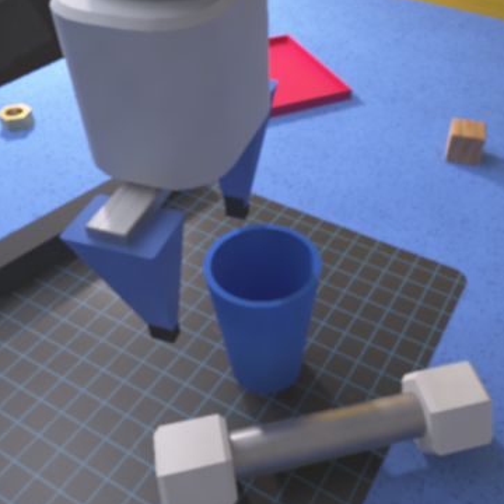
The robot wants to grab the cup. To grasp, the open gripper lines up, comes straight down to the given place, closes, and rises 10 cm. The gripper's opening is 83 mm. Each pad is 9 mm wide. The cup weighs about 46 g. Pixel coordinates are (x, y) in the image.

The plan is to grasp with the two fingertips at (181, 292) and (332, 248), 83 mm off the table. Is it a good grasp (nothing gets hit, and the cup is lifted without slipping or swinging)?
Yes.
